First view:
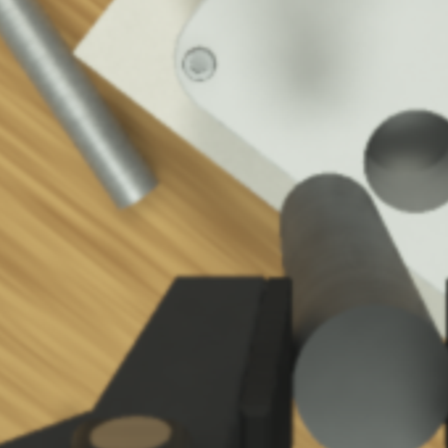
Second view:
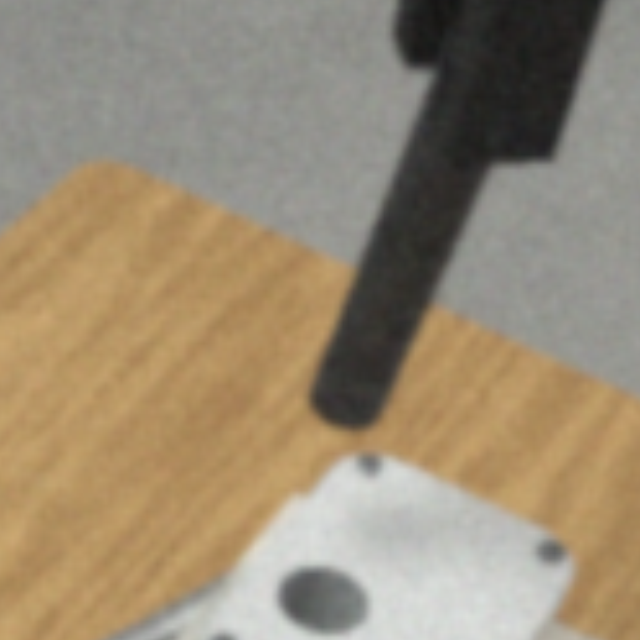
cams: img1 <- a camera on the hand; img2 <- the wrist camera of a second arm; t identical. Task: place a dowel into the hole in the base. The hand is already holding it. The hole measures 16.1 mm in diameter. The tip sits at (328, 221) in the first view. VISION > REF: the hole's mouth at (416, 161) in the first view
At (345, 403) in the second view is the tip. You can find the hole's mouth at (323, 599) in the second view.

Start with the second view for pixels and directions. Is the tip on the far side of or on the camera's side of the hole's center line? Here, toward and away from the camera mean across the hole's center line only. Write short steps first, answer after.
The second view: tip at (345, 403), hole at (323, 599)
The first view: tip at (328, 221), hole at (416, 161)
Let g be the gap along the axis, d the offset away from the second view's camera, and s the offset to the right in the second view
s ≈ -5.7 mm
In the second view it looks 31.1 mm out along the axis: 0.71 g + 0.7 d + 0.01 s = 31.1
In the first view it looks 4.3 mm out along the axis: 0.23 g - 0.61 d - 0.76 s = 4.3
Solving: g = 32.0 mm, d = 12.1 mm
Answer: far side
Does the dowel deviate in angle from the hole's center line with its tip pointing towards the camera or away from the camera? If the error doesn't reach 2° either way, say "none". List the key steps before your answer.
Tip at (345, 403)
30 mm back along its center line: (406, 257)
If it were straight, that would be at (389, 249)
The difference has a component of 2.4 px towards the camera
At about 4.07 px/mm, that's 2.4 / 4.07 = 0.6 mm
Its tail end leans asin(0.6 / 30) = 1° that way, so its tip points away from the camera
Answer: none
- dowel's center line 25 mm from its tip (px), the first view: (340, 264)
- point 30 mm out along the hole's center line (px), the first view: (431, 212)
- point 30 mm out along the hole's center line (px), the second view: (362, 469)
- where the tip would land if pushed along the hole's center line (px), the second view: (304, 544)
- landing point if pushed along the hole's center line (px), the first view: (328, 165)
